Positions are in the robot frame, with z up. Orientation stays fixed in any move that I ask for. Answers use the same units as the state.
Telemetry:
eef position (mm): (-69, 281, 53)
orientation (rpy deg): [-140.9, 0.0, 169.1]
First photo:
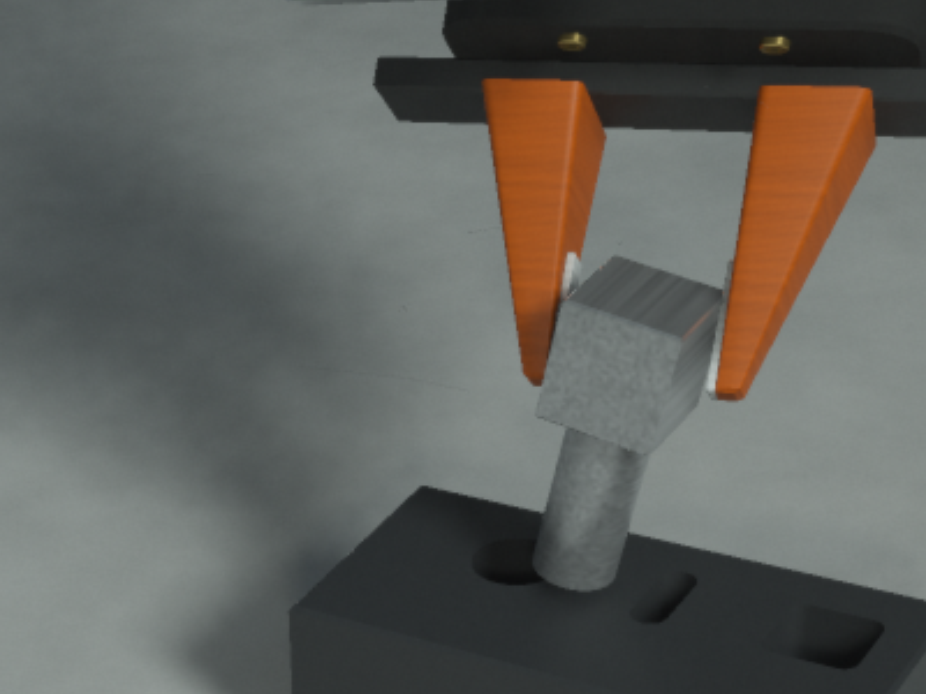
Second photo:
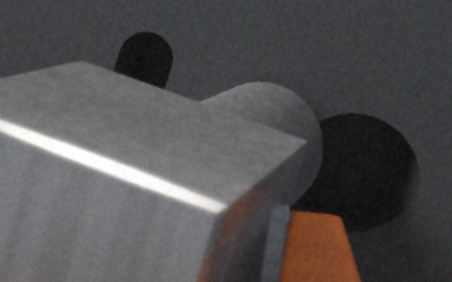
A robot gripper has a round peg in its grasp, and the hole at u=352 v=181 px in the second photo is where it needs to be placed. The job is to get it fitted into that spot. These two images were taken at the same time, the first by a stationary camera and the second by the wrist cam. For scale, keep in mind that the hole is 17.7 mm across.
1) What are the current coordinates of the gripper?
(-69, 281, 53)
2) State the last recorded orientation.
[-140.9, 0.0, 169.1]
